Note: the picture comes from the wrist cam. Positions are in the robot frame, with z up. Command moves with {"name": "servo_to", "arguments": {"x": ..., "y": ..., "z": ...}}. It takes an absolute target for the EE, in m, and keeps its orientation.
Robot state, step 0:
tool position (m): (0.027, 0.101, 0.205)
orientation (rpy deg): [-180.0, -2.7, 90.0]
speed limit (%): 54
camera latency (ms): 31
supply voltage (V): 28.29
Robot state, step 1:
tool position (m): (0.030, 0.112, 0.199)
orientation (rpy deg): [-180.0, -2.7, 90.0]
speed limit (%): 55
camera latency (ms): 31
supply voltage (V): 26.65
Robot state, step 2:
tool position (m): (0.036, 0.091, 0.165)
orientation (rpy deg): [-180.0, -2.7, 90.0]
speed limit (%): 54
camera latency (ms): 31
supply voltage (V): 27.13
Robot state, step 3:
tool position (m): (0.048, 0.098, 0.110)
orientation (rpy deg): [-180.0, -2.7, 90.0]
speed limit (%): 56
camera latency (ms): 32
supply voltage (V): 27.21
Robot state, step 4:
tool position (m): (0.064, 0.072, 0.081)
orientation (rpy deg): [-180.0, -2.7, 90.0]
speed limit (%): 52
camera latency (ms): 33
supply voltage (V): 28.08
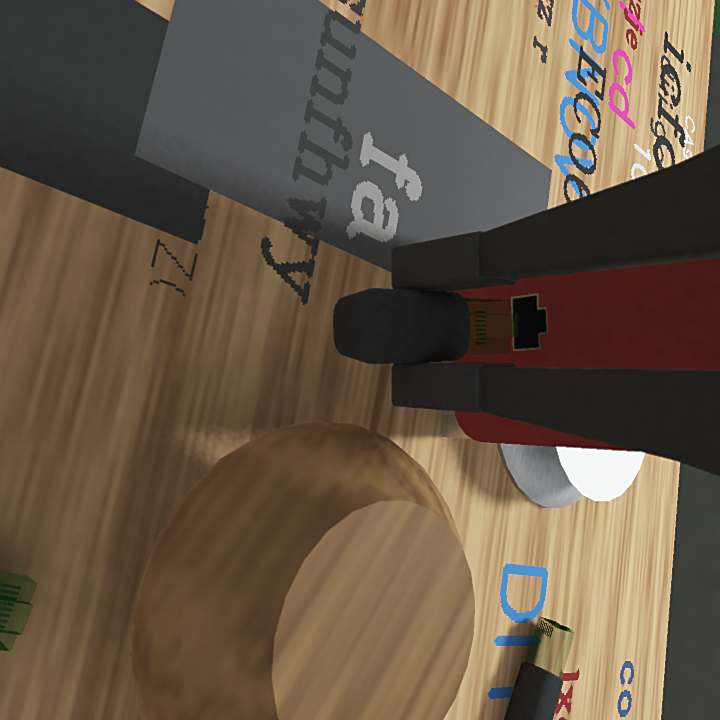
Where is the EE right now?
(0.064, 0.072, 0.081)

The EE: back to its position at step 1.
{"name": "servo_to", "arguments": {"x": 0.030, "y": 0.112, "z": 0.199}}
